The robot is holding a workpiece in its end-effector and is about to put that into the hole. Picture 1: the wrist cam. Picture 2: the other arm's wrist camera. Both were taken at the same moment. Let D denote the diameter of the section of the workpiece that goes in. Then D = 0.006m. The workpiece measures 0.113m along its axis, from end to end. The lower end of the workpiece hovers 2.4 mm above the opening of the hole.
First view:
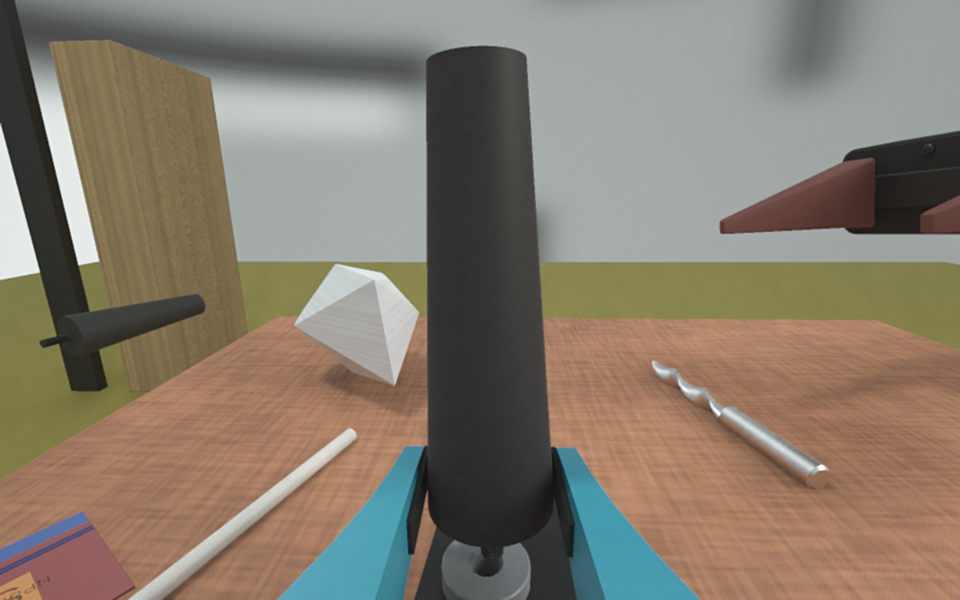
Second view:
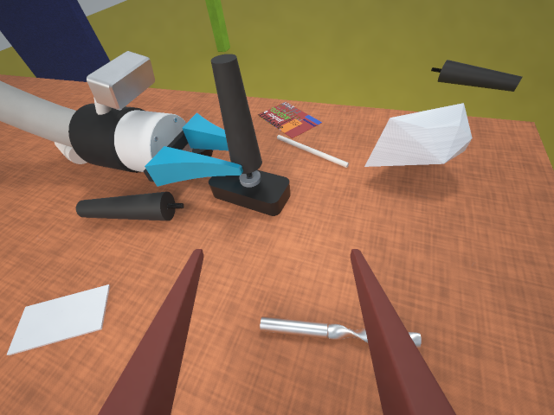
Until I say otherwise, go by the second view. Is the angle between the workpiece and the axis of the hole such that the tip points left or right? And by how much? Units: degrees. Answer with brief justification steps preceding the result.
Tip at [249, 175]
50 mm back along its center line: [240, 134]
If it were straight, that would be at [239, 134]
The difference has a component of 0.8 px right
At about 1.11 px/mm, that's 0.8 / 1.11 = 0.7 mm
Its rear end leans asin(0.7 / 50) = 1° that way, so its tip points left
=> 1° left
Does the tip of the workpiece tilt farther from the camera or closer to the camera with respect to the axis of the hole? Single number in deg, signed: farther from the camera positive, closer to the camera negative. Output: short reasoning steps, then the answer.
If it were straight, the workpiece would be seen about 49° from end-on
It's seen about 50° from end-on
Its rear end leans 50 - 49 = 1° farther from the camera, so its tip points closer to the camera
=> -1
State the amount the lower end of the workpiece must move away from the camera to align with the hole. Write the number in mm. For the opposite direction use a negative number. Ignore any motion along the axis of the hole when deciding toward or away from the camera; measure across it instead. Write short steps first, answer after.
The second view: tip at [249, 175], hole at [249, 176]
The first view: tip at [492, 551], hole at [485, 562]
Let g be the gap along the axis, d the offset away from the second view's camera, and s the offset to the right in the second view
s ≈ 0.0 mm
In the second view it looks 0.5 mm out along the axis: 0.75 g + 0.66 d = 0.5
In the first view it looks 2.4 mm out along the axis: 0.7 g - 0.38 d + 0.61 s = 2.4
Solving: g = 2.4 mm, d = -1.9 mm
=> 1.9
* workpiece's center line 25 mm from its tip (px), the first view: [489, 465]
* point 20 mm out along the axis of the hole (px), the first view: [485, 494]
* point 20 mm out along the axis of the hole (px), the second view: [246, 161]
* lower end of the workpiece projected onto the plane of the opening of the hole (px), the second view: [250, 177]
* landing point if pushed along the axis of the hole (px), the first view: [492, 558]
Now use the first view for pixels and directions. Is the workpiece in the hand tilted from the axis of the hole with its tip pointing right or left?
right
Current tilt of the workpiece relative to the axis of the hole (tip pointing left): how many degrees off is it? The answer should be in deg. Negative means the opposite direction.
-2
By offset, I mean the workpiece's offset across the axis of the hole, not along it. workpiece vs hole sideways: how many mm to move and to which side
1.6 mm, left
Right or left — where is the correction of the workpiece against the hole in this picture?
Left
